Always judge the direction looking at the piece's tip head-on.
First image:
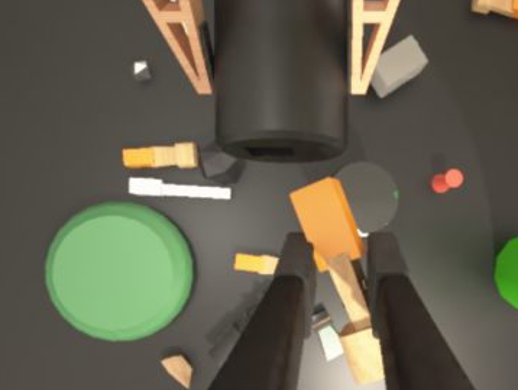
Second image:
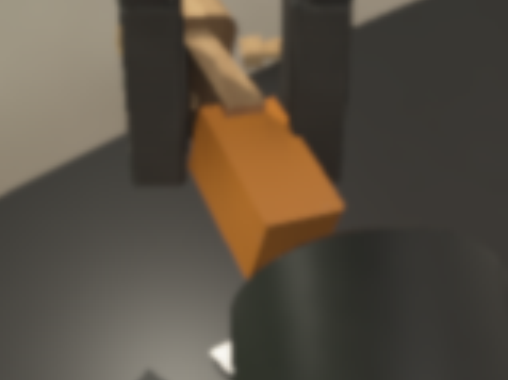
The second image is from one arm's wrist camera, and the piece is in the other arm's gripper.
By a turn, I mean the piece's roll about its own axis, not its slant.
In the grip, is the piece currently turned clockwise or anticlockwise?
clockwise
